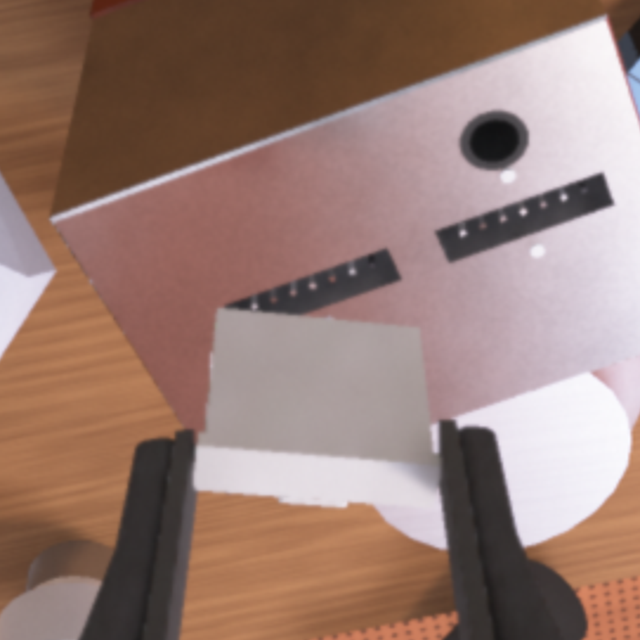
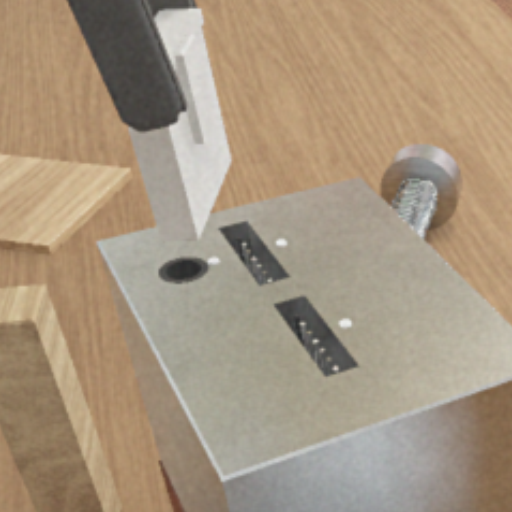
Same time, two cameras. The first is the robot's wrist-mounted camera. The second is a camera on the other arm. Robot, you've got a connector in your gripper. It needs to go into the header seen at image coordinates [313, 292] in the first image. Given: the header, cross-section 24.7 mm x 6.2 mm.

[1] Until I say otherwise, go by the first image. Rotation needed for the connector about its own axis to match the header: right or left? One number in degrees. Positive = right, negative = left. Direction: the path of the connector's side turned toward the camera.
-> -30
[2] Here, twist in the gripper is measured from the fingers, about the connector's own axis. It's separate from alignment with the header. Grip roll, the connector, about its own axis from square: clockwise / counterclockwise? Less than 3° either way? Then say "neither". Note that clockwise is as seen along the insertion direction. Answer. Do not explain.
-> clockwise
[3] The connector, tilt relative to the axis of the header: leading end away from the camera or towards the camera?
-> away
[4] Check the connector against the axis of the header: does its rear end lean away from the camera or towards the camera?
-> towards
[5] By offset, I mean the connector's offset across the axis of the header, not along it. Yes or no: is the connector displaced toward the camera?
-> Yes
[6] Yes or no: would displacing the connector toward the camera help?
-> No
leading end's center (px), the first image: (316, 334)
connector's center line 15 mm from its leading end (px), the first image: (317, 420)
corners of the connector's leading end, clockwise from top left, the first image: (217, 306), (419, 326), (411, 362), (212, 343)
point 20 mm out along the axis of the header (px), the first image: (318, 389)
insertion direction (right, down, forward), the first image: [-0.10, -0.53, 0.84]
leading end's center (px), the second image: (198, 200)
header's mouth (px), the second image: (314, 334)
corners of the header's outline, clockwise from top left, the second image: (272, 304), (304, 295), (359, 366), (325, 377)
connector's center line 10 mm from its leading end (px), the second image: (182, 138)
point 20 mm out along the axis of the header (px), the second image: (300, 231)
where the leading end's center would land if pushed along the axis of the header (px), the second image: (228, 341)
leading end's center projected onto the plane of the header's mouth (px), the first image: (309, 206)
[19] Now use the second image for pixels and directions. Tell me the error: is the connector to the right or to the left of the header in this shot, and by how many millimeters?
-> To the left, 15 millimeters
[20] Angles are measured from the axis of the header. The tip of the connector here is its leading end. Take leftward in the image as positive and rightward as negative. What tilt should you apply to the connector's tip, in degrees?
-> 2°
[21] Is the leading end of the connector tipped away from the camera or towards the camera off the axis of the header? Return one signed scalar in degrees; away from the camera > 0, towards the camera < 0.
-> 1
